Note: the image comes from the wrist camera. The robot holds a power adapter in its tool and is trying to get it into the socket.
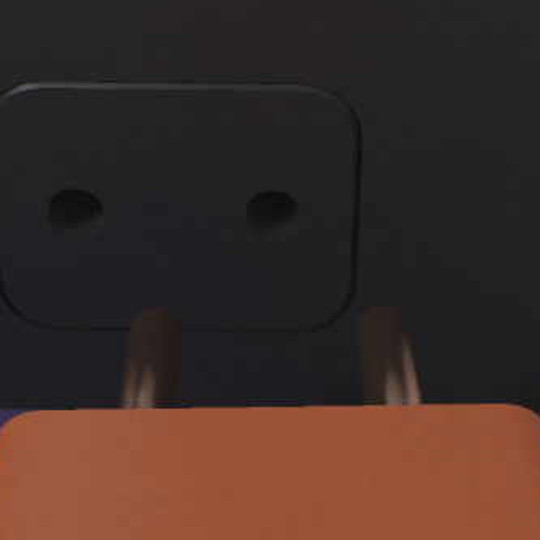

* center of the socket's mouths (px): [174, 214]
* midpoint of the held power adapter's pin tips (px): [269, 323]
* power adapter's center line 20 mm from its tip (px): [273, 509]
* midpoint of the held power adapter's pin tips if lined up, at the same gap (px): [158, 312]
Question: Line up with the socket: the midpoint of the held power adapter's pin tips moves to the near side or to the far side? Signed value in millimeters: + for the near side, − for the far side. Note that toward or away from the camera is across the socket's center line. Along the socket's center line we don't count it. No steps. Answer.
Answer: +0.2
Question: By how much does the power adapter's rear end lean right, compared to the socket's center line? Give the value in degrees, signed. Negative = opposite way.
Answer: +2
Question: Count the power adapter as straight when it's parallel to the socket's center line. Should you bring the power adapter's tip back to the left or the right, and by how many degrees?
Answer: The right, 2°
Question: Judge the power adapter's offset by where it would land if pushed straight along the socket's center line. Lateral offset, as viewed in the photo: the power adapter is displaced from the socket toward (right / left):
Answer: Right
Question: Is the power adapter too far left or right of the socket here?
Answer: right
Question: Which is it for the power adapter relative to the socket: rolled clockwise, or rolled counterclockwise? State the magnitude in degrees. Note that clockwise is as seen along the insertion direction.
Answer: 0°
